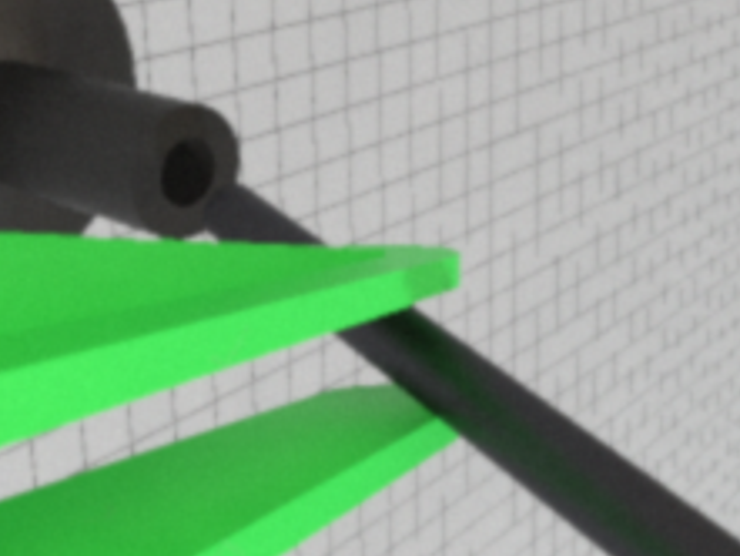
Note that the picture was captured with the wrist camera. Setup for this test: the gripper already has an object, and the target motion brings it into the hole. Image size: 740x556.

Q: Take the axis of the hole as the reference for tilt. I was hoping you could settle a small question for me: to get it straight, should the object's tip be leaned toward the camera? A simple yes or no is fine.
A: Yes

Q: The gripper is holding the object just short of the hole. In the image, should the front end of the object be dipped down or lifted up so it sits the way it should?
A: down

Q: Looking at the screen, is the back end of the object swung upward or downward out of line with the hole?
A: downward

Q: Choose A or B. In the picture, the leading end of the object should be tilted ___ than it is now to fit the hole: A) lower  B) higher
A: A

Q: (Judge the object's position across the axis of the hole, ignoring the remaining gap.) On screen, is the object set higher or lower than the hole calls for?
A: lower
